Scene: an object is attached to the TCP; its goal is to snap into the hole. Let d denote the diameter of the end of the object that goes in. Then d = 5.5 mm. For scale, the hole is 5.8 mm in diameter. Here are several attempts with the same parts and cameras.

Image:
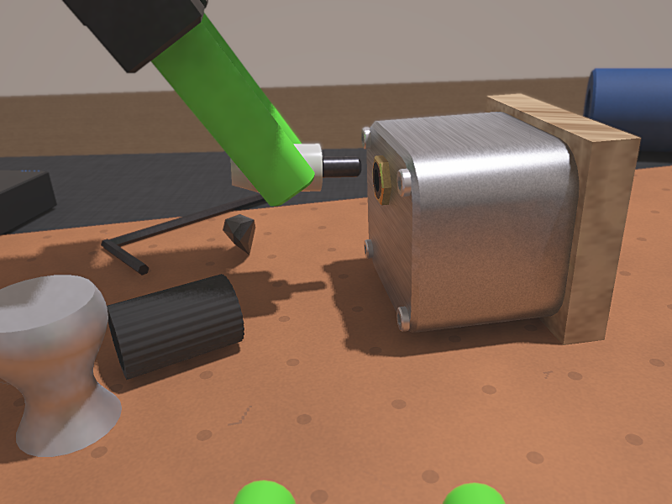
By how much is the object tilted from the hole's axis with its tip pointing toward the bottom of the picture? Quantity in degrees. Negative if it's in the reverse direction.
3

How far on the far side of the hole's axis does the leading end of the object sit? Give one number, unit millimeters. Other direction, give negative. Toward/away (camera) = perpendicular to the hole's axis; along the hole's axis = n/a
10.0

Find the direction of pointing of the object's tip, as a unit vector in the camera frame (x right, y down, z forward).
[0.99, -0.05, 0.16]

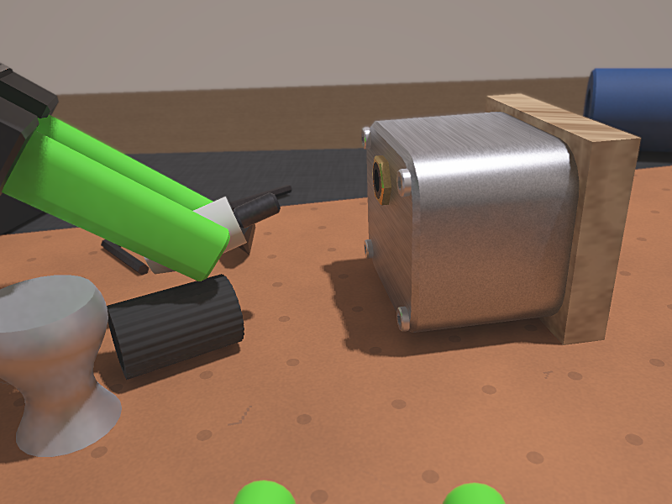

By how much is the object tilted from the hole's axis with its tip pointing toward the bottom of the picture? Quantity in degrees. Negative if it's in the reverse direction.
-19

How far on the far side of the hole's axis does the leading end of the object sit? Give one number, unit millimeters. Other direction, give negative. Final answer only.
0.2

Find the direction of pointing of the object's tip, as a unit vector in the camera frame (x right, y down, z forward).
[0.90, -0.42, 0.14]

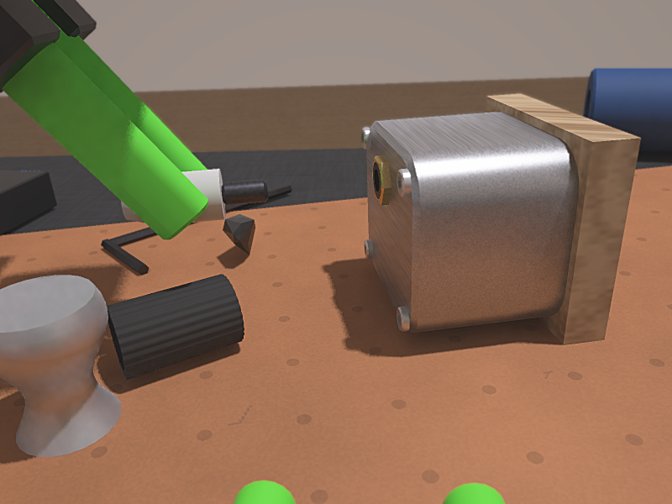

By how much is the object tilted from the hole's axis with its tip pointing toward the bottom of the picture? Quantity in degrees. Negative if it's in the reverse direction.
0

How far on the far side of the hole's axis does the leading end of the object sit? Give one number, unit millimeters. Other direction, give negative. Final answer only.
0.0

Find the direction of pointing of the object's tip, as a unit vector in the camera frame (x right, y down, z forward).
[0.99, -0.10, 0.12]

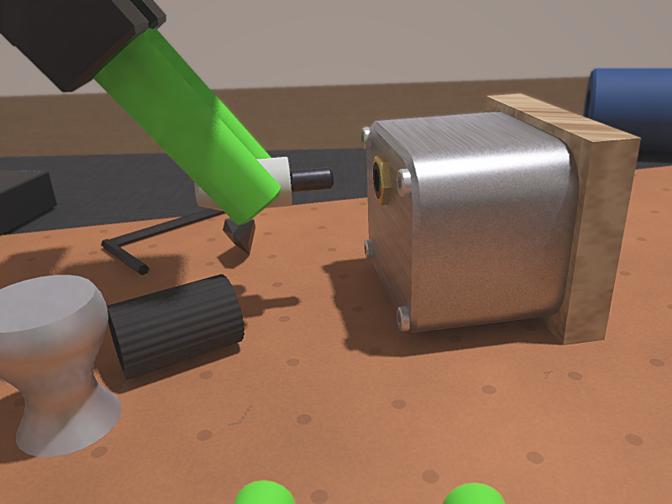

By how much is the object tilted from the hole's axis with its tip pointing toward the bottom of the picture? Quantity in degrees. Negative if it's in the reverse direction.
0

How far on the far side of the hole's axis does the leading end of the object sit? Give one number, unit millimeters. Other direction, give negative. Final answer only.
2.9

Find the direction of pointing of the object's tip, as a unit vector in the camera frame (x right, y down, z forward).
[0.99, -0.10, 0.12]

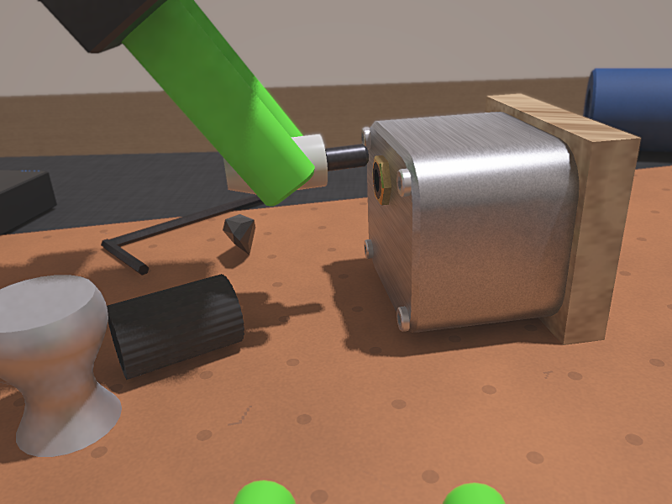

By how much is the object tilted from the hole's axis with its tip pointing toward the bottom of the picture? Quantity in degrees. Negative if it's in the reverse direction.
-2

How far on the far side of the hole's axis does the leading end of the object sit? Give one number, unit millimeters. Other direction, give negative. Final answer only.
-4.3

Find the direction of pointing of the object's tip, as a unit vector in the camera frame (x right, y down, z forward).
[0.97, -0.15, 0.17]

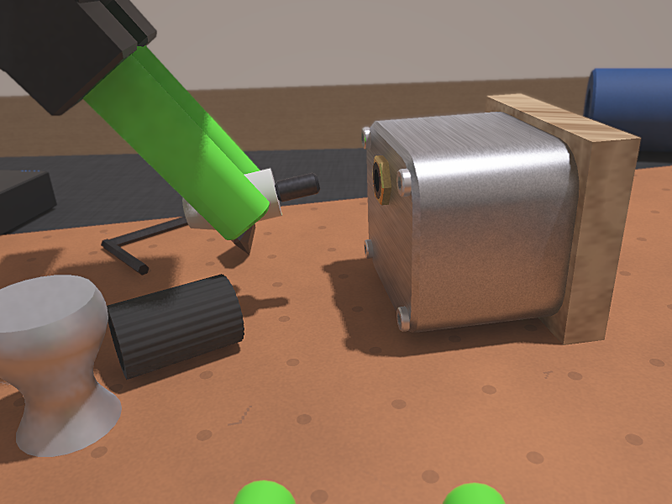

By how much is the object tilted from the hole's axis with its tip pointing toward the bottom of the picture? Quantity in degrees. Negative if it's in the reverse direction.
-8

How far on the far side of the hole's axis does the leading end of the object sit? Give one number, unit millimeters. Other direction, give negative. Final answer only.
3.7

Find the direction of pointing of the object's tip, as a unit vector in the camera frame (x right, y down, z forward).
[0.97, -0.23, 0.05]

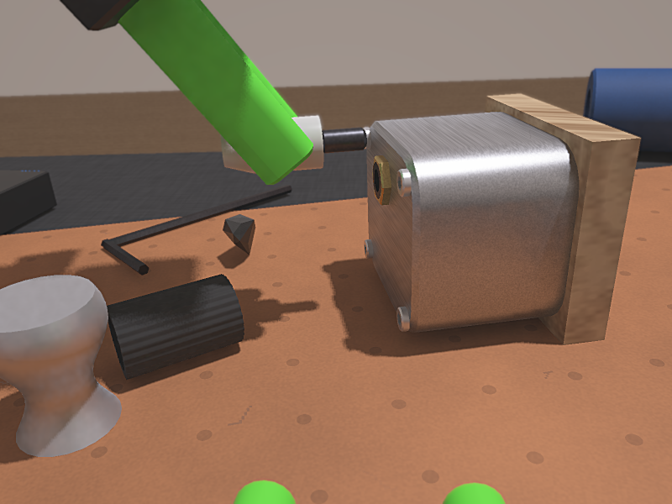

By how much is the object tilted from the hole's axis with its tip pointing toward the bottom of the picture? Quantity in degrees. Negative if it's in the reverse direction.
0

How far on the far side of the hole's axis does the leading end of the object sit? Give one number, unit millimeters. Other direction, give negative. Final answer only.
-4.4

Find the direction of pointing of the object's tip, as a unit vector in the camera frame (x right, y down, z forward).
[0.99, -0.10, 0.12]

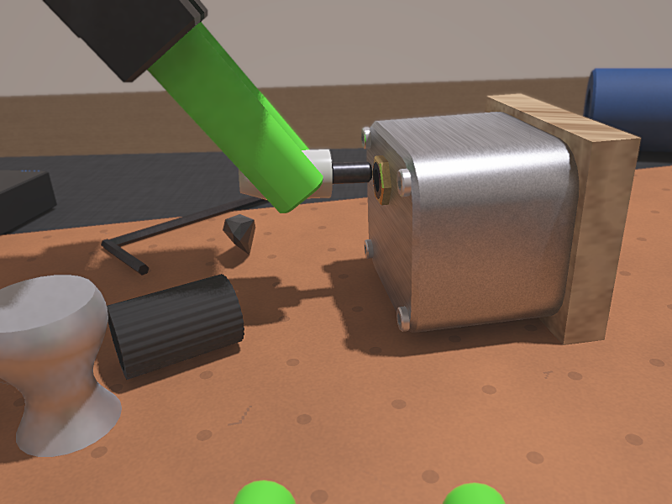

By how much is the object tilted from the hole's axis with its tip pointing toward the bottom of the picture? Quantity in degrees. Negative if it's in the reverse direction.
3

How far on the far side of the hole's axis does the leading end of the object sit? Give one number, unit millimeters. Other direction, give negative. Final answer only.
5.8

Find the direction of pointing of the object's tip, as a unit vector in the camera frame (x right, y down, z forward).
[0.99, -0.06, 0.13]
